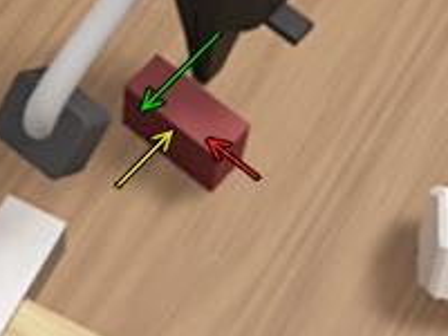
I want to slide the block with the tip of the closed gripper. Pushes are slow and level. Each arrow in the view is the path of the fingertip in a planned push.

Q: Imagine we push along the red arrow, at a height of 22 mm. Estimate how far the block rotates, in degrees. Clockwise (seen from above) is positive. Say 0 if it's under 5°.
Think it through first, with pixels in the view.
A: The push goes from [257, 177] to [209, 140].
In the view, it goes mostly left.
The center of mass is at [184, 123].
The push's line passes through the center of mass.
Pushing left, through the center of mass, slides it with almost no turn.
Answer: 0
